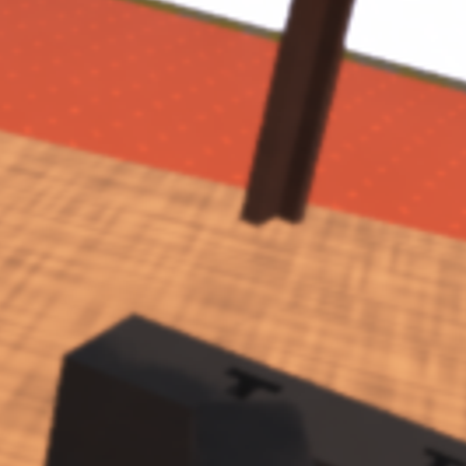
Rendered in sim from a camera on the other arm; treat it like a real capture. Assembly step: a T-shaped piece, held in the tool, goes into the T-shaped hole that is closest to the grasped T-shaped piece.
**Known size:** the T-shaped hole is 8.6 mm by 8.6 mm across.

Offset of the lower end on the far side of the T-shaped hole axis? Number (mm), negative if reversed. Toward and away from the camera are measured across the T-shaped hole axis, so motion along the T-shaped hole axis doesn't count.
-3.7

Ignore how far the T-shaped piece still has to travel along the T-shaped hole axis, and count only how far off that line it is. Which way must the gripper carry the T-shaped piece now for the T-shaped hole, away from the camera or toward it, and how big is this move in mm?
Away from the camera, 3.7 mm.

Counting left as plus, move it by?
-2.8 mm

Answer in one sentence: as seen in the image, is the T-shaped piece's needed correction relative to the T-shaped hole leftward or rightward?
Its needed correction is rightward.
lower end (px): (263,217)
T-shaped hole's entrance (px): (245,386)
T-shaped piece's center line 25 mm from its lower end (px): (304,37)
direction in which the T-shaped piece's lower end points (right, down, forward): [-0.17, 0.90, 0.41]
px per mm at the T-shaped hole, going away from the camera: 3.0
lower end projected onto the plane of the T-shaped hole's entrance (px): (224,393)
